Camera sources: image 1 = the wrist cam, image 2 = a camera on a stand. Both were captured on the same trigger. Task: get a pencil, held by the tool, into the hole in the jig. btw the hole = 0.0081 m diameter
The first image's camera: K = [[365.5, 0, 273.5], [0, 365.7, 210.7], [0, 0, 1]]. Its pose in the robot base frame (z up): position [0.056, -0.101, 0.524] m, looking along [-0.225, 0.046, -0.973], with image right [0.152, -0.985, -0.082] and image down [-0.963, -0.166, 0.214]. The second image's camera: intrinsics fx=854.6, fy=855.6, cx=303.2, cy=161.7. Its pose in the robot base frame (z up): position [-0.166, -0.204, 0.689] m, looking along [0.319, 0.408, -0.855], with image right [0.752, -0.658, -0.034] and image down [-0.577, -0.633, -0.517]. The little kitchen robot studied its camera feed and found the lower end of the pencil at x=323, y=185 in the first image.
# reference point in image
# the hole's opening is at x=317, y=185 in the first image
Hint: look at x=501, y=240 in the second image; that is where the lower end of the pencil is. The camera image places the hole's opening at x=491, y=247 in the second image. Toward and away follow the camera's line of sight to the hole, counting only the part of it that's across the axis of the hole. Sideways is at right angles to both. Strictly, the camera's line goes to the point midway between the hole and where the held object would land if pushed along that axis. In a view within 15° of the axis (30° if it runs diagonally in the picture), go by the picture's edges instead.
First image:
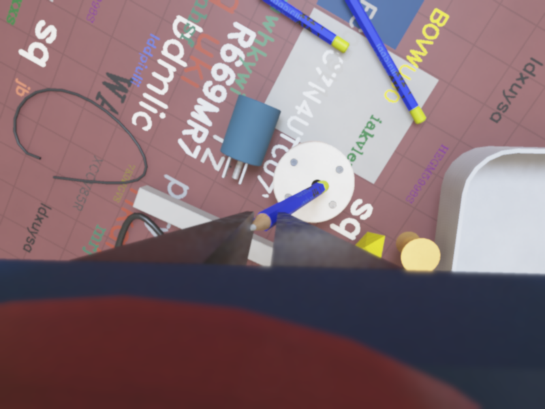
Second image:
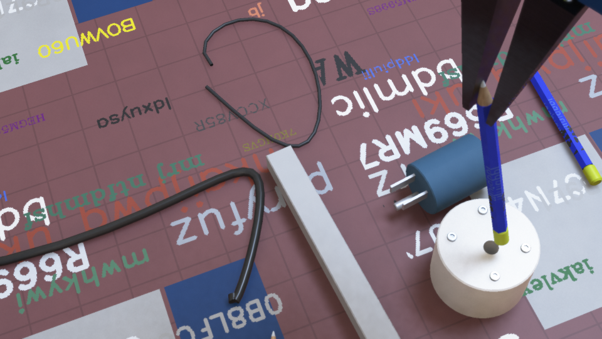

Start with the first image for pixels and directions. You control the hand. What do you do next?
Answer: Tilt the pencil's rear end 16 degrees to the right, pivoting on its leading end. Move the pencil 4 mm to the left and 1 mm toward the bottom of the picture. Then slide it straight in.
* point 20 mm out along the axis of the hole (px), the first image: x=318, y=190
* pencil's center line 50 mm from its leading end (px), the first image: x=301, y=199
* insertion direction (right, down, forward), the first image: [0.08, -0.21, 0.97]
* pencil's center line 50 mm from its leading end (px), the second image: x=494, y=177
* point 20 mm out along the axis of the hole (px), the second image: x=497, y=230
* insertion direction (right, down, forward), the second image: [0.03, 0.52, 0.86]
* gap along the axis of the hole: 11 mm
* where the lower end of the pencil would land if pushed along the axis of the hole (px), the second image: x=498, y=249
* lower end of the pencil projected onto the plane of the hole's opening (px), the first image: x=322, y=183
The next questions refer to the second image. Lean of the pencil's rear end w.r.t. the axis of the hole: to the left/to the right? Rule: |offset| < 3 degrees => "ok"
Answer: left
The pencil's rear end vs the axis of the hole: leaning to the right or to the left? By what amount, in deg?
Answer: left, 15 degrees
